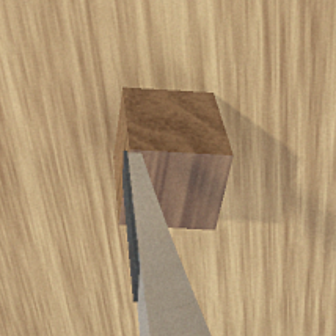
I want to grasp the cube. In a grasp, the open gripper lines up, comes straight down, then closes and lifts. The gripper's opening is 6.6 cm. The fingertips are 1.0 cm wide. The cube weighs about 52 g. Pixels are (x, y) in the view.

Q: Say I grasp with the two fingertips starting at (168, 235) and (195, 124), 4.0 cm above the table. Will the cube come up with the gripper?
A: Yes.
